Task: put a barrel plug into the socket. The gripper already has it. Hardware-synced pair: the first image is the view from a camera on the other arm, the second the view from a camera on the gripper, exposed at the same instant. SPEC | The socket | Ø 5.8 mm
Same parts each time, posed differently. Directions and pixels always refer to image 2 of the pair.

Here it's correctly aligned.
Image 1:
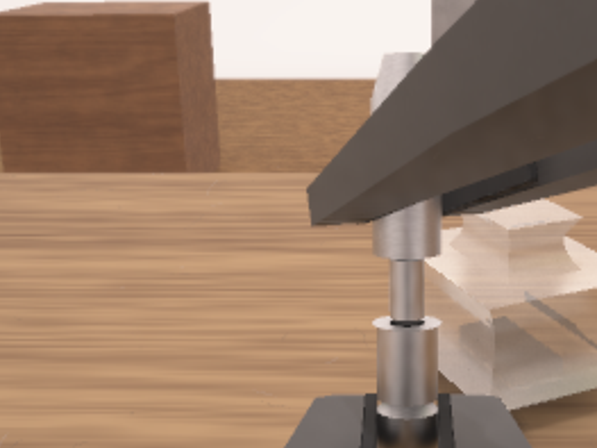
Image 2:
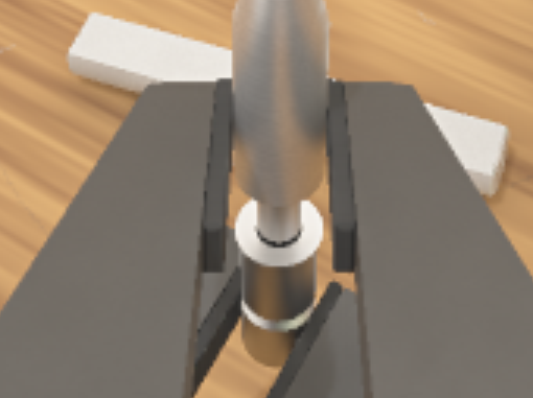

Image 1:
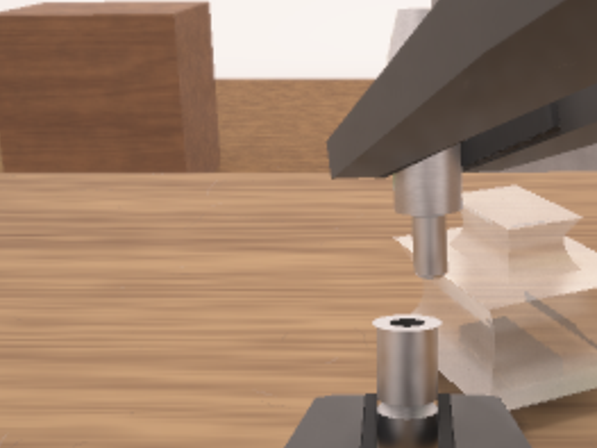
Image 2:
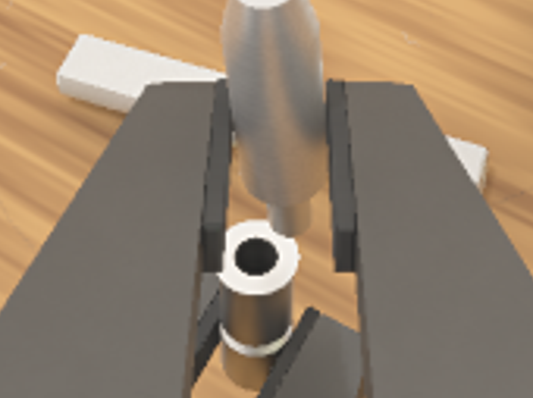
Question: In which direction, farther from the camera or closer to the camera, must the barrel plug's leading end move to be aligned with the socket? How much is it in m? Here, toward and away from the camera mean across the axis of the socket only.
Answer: 0.0002 m farther
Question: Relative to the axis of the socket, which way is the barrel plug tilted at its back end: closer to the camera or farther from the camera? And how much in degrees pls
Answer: 2.8° closer
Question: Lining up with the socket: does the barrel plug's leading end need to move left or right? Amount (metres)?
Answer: 0.0044 m left
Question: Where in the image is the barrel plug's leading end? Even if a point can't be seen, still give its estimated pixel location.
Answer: [291, 222]
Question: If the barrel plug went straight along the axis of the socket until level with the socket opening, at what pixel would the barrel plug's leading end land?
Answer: [290, 257]

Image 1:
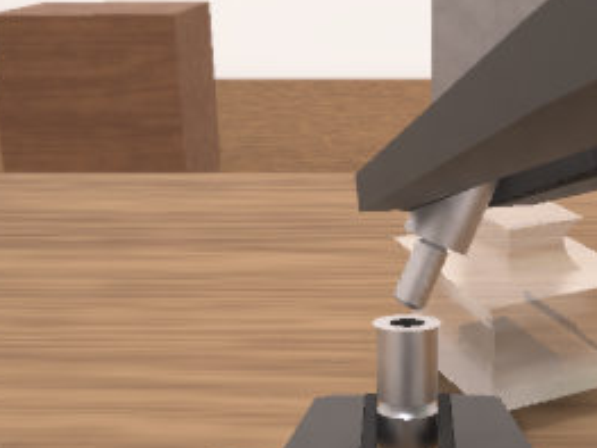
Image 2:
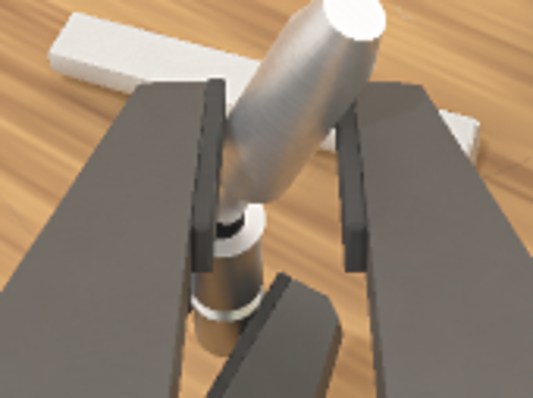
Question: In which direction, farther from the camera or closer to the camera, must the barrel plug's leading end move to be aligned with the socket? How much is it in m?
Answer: 0.0000 m
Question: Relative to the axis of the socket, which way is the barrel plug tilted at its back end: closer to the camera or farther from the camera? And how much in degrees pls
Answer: 11.0° closer
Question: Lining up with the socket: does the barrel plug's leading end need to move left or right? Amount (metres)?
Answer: 0.0000 m
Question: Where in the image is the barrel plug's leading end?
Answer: [221, 206]
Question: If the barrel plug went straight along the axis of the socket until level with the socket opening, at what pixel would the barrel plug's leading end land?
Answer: [222, 220]

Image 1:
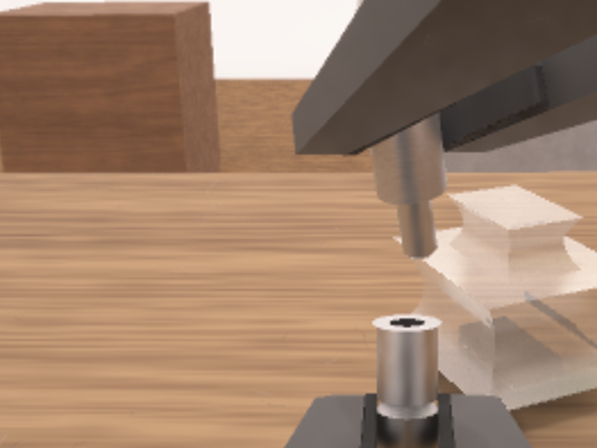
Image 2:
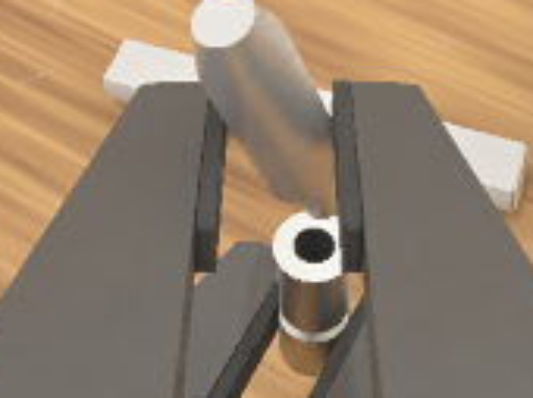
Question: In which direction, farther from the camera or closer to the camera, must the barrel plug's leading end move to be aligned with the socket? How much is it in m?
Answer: 0.0020 m farther
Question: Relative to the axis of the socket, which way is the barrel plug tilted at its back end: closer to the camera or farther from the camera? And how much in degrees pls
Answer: 12.4° closer
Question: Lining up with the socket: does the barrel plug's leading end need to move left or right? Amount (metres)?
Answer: 0.0014 m left
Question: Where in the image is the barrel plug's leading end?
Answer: [324, 202]
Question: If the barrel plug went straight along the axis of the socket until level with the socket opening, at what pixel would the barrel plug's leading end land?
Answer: [324, 258]

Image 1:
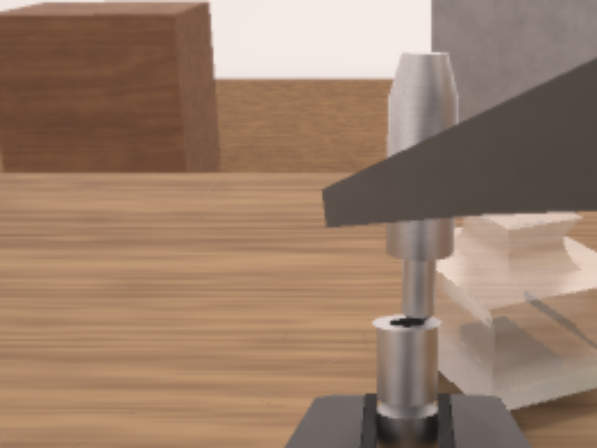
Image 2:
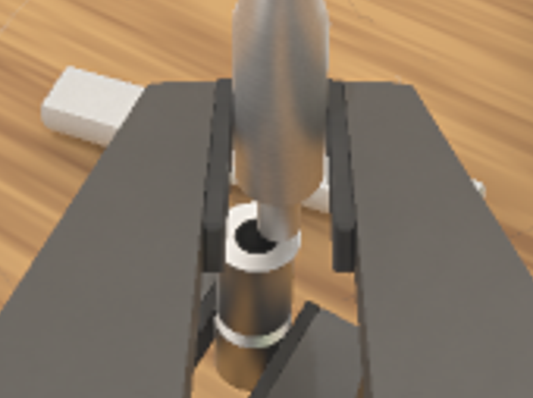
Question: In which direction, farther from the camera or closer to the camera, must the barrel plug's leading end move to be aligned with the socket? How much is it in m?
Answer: 0.0012 m closer
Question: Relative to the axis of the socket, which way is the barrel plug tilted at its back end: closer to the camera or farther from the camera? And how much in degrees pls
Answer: 6.5° closer
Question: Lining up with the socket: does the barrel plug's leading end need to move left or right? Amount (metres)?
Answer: 0.0027 m left
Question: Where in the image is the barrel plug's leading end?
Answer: [279, 227]
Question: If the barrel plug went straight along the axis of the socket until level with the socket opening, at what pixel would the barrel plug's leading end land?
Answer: [278, 229]
